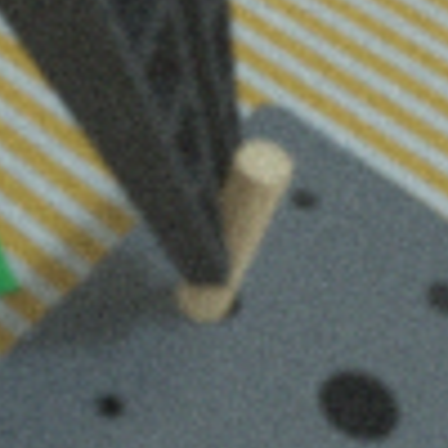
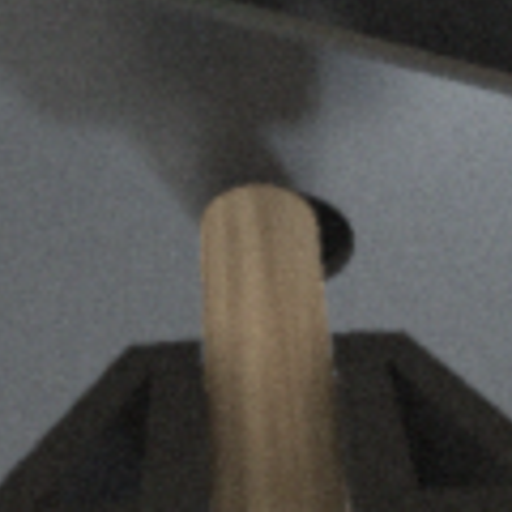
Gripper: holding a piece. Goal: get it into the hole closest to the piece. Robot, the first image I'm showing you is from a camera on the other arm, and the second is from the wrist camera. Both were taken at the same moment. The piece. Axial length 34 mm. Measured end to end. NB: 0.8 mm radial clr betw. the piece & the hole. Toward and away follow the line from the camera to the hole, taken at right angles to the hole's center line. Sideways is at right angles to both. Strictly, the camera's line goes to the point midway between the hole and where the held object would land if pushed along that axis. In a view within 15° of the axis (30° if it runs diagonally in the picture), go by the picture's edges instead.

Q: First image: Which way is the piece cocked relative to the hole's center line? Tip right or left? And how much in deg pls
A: right, 1.6 degrees
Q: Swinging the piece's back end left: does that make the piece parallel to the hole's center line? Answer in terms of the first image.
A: no
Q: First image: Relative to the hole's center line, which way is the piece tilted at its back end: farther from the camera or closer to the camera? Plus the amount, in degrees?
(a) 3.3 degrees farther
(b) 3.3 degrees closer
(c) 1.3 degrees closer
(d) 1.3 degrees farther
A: a
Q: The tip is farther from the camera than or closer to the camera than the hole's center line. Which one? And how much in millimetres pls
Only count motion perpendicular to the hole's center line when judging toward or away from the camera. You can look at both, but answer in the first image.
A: closer, 2.0 mm
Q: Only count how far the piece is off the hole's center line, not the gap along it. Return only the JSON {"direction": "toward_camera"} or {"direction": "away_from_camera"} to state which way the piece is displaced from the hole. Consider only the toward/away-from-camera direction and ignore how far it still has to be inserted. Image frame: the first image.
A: {"direction": "toward_camera"}
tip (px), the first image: x=202, y=300
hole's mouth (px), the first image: x=213, y=297
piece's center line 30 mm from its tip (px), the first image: x=257, y=178
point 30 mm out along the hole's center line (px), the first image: x=271, y=185
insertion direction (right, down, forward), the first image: [-0.15, 0.56, 0.82]
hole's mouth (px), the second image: x=285, y=240
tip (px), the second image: x=258, y=228
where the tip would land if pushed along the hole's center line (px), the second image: x=258, y=224
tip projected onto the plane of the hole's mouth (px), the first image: x=201, y=302
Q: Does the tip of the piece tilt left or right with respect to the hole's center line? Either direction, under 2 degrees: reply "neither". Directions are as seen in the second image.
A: left
